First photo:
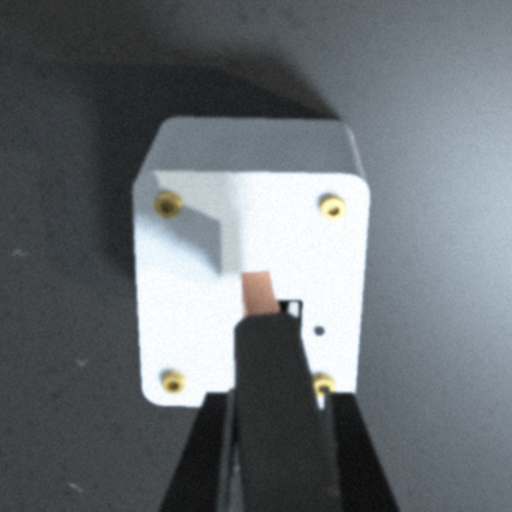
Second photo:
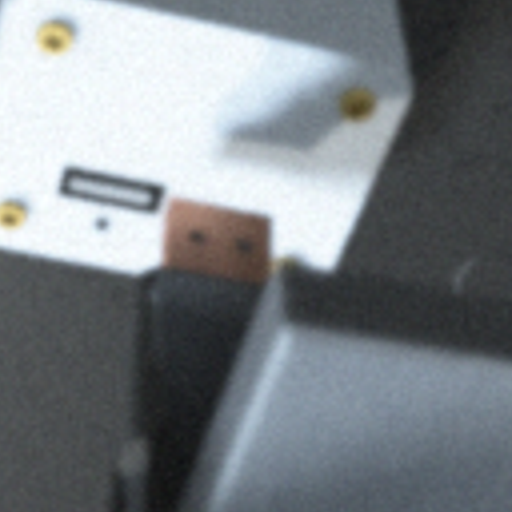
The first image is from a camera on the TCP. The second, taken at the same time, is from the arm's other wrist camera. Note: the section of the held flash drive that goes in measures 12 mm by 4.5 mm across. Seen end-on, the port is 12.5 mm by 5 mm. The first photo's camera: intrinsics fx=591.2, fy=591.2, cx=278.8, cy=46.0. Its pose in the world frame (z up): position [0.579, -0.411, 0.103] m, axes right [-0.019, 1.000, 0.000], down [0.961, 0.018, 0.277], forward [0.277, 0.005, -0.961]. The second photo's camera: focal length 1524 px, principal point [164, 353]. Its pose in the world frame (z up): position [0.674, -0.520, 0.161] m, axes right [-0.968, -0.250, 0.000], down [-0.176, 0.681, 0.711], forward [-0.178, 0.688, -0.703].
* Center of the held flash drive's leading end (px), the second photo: [217, 215]
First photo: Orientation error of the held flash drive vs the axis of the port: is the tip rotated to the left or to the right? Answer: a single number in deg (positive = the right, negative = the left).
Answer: -9
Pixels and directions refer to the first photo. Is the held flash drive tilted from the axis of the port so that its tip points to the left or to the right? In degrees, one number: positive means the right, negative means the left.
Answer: -9
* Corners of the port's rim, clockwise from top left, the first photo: [273, 298], [304, 298], [301, 360], [272, 359]
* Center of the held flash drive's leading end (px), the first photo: [255, 303]
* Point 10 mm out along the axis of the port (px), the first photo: [288, 378]
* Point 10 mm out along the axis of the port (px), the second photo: [109, 246]
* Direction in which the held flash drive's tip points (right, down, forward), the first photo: [-0.15, -0.29, 0.95]
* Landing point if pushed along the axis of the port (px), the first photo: [257, 272]
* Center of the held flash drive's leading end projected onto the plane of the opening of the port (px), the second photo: [215, 175]
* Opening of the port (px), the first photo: [287, 329]
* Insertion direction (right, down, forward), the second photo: [0.00, -0.71, 0.70]
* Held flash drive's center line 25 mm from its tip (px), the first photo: [281, 461]
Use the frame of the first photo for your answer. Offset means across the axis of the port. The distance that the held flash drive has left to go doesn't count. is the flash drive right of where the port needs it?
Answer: no
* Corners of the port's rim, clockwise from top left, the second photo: [64, 163], [168, 184], [157, 216], [55, 195]
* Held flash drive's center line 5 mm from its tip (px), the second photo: [216, 249]
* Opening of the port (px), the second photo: [111, 190]
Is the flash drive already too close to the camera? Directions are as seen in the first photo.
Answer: Yes
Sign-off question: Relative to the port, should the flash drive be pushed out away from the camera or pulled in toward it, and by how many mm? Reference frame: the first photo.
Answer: Out away from the camera, 11.3 mm
